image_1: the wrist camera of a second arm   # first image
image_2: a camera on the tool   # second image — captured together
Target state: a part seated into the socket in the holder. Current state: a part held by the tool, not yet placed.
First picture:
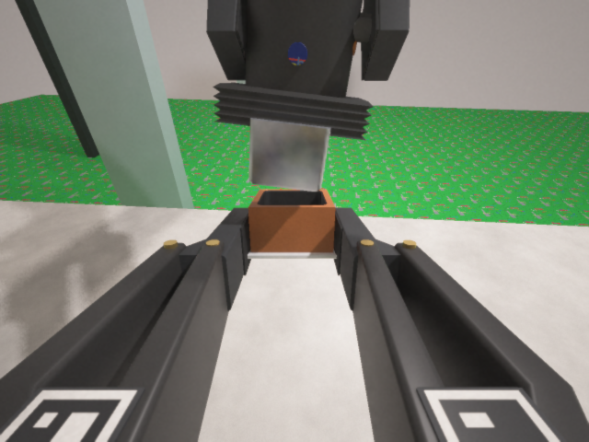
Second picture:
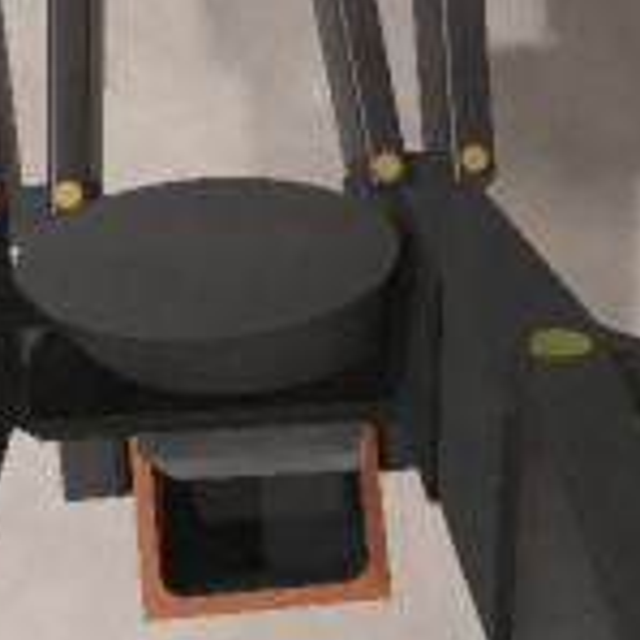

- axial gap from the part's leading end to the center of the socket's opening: 13.3 mm
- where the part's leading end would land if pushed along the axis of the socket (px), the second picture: (258, 378)
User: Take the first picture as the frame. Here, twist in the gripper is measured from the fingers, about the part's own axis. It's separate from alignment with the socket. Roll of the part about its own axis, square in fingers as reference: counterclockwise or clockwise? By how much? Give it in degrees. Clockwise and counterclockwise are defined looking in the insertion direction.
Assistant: 0 degrees
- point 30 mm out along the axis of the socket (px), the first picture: (292, 137)
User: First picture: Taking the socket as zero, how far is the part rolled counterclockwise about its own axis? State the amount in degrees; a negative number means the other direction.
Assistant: -2
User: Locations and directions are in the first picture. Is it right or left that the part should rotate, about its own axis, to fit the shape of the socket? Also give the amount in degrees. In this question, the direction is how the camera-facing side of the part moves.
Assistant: right, 2 degrees
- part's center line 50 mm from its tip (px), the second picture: (223, 298)
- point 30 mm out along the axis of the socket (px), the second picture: (263, 495)
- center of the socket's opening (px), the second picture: (256, 482)
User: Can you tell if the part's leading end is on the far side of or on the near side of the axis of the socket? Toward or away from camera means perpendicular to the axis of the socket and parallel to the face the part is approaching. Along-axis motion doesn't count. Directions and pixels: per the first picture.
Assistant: near side
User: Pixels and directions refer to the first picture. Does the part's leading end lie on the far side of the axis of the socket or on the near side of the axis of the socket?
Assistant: near side
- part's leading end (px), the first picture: (287, 176)
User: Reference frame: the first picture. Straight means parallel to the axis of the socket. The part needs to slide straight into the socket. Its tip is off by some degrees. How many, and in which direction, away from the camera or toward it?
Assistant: 10 degrees, away from the camera.
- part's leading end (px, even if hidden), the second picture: (261, 376)
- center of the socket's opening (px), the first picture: (292, 196)
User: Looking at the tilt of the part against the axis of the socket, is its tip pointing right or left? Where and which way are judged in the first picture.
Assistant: left
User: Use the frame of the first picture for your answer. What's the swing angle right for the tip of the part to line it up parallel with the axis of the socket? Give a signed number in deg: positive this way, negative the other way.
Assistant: 6
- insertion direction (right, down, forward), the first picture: [0.00, 0.95, 0.32]
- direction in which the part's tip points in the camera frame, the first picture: [-0.11, 0.88, 0.47]
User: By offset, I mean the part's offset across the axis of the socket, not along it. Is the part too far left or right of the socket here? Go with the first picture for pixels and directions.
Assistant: left
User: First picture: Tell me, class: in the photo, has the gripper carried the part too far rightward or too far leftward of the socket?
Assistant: It has carried it too far leftward.
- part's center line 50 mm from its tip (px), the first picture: (299, 45)
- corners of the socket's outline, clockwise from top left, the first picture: (265, 190), (320, 190), (326, 205), (257, 205)
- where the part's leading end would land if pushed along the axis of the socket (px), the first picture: (287, 205)
